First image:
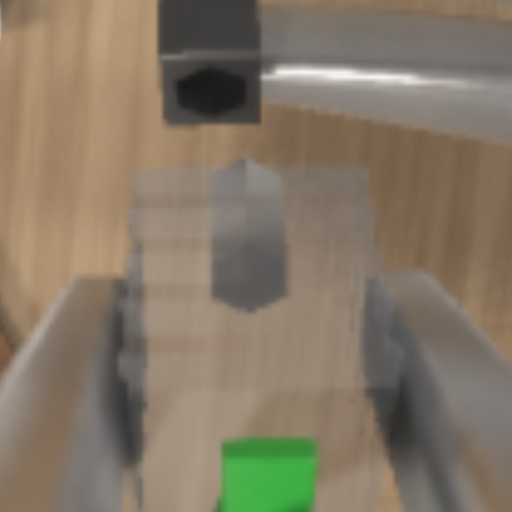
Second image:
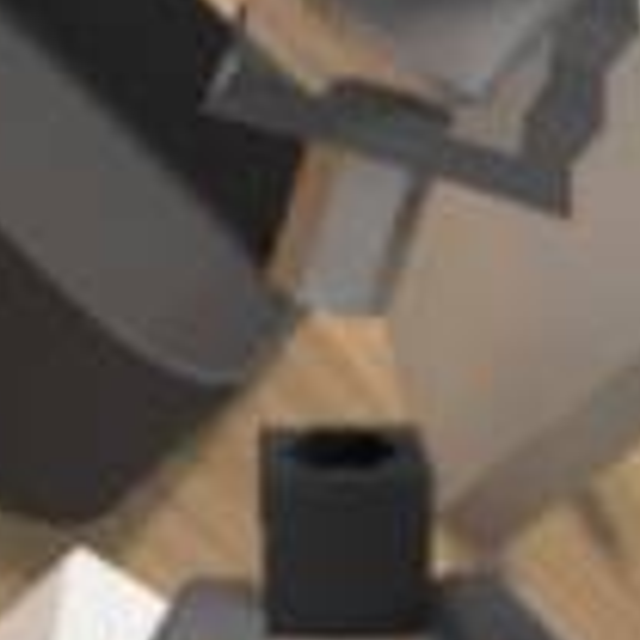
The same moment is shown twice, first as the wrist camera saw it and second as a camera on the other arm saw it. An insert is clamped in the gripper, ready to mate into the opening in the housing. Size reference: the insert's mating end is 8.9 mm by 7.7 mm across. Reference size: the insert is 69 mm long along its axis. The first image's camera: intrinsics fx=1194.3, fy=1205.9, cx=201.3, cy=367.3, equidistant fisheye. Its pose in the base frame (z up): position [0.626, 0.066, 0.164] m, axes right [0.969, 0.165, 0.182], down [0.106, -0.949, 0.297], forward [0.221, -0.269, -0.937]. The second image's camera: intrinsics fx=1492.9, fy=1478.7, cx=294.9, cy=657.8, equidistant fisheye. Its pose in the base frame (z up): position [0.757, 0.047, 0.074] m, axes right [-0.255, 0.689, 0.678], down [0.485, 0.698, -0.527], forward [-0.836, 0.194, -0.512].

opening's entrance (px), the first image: (211, 92)
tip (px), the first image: (244, 189)
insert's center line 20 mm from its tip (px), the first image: (251, 310)
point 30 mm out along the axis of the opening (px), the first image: (215, 317)
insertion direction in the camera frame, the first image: [-0.01, -0.89, 0.46]
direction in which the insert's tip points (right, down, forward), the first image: [-0.01, -0.70, 0.71]
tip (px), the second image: (327, 298)
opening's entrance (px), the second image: (343, 449)
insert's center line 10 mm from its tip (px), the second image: (370, 167)
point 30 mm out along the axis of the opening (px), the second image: (338, 58)
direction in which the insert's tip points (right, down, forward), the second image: [-0.29, 0.83, 0.48]
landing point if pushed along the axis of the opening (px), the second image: (329, 467)
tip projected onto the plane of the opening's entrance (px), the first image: (240, 98)
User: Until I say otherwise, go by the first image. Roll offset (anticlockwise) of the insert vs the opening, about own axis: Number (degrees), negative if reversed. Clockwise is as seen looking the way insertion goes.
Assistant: -1
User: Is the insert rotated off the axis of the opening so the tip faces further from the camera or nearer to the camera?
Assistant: further
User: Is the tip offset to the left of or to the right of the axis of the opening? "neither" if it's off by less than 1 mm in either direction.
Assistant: right
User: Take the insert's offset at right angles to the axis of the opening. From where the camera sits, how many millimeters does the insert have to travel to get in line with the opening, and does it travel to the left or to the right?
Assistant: 3 mm, to the left
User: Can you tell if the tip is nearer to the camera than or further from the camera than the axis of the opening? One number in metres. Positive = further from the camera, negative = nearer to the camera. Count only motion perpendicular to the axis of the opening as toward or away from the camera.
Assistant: +0.001
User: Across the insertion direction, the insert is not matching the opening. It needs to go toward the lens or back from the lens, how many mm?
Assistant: Toward the lens, 1 mm.
